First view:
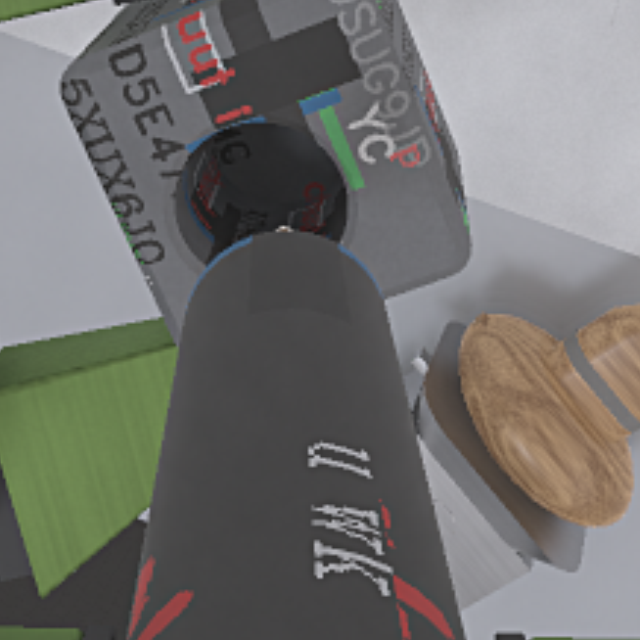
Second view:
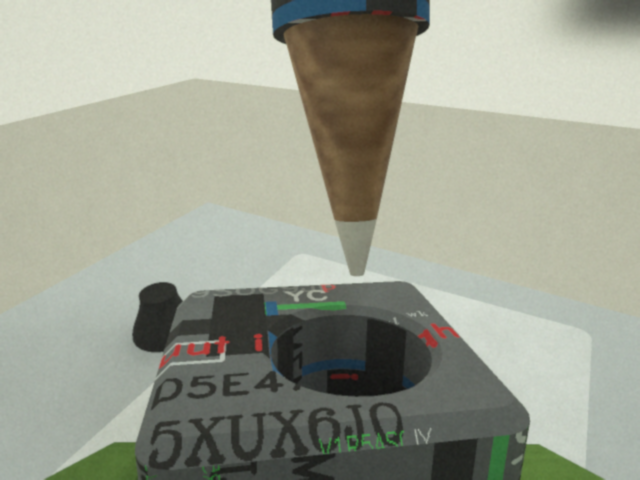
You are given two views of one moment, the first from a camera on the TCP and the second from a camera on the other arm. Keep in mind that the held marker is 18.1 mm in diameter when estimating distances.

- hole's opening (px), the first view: (260, 209)
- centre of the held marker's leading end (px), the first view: (283, 234)
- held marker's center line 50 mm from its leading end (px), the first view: (289, 428)
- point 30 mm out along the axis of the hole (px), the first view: (229, 318)
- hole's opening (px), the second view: (350, 342)
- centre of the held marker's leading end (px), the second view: (357, 274)
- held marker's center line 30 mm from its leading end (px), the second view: (350, 25)
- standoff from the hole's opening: 8.0 mm
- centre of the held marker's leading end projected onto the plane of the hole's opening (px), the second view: (354, 330)
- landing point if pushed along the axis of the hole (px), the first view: (288, 209)

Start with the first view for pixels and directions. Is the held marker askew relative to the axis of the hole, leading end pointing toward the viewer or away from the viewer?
away

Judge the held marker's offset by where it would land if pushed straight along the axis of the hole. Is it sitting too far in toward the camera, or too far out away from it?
Too far in toward the camera

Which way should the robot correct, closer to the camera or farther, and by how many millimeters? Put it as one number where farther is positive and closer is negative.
+0.8 mm

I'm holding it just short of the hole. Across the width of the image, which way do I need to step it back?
To the left.

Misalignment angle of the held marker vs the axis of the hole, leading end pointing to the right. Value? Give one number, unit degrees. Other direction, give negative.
-4

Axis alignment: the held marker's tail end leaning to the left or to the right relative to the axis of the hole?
right

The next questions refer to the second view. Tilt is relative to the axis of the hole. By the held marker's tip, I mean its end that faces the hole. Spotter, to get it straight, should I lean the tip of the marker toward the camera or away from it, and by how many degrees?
Away from the camera, 6°
